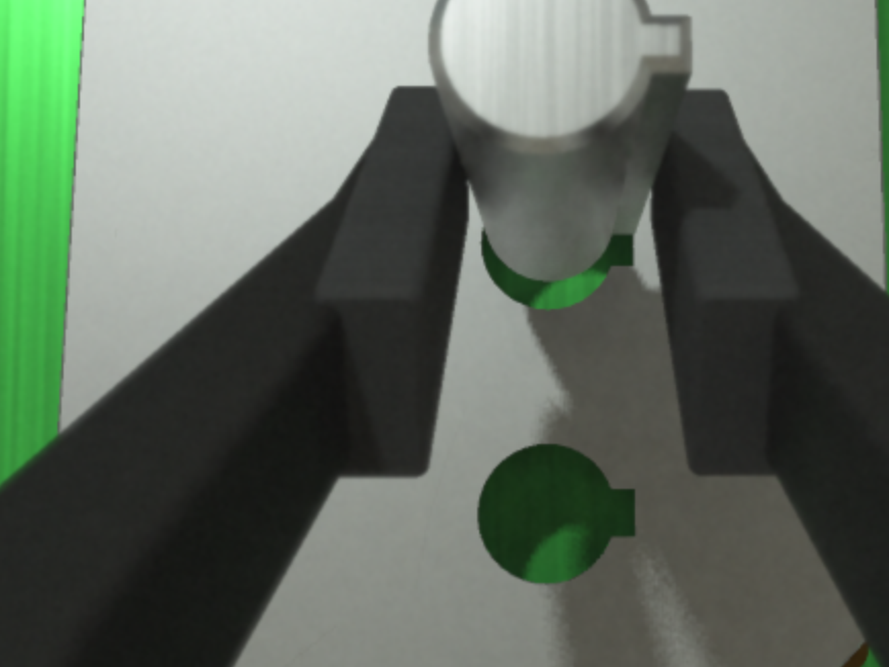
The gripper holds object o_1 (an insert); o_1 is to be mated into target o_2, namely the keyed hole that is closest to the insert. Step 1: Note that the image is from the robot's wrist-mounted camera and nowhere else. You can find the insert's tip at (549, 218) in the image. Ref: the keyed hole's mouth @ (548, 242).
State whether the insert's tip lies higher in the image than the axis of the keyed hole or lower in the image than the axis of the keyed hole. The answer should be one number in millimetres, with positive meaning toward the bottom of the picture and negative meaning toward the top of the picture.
-0.6
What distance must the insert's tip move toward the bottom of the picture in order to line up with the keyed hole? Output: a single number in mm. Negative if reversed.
0.6
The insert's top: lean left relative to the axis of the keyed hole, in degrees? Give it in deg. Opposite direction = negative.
0
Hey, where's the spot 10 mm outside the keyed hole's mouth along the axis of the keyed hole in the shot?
(547, 228)
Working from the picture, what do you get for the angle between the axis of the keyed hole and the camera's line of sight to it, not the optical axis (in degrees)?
8°
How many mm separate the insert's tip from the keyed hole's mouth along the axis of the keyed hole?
Can't tell exactly from nearly end-on: probably 2 to 19 mm. A look from the side would help.
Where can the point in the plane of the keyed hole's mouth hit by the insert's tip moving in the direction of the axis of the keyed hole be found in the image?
(549, 237)
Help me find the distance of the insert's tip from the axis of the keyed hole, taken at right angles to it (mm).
0.6 mm
